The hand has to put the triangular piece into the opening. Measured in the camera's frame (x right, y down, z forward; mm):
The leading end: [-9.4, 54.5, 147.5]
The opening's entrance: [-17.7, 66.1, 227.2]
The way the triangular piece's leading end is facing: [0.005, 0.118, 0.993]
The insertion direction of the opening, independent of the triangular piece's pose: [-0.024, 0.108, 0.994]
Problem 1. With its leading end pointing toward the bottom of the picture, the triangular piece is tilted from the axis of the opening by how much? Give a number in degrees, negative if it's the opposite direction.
1
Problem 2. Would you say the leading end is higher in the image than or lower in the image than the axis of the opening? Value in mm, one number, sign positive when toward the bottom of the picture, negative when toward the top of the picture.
-3
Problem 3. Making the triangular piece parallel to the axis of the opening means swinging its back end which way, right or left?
Right
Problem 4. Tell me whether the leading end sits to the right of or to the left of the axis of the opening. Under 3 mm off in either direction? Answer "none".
Right
